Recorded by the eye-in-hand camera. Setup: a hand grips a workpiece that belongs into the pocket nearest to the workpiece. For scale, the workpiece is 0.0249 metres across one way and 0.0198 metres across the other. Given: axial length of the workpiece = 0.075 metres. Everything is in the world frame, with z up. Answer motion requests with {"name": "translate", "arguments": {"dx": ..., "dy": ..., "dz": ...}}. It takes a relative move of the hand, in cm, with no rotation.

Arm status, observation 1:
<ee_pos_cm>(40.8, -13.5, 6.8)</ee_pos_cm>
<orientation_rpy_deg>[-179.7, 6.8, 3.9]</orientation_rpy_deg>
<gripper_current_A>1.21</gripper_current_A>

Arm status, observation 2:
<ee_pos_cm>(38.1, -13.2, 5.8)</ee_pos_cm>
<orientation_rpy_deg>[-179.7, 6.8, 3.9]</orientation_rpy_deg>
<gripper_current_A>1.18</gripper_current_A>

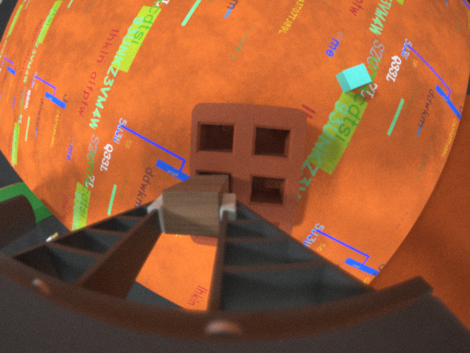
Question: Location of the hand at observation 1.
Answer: (40.8, -13.5, 6.8)
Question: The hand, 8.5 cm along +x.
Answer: {"name": "translate", "arguments": {"dx": 8.5, "dy": 0.0, "dz": 0.0}}
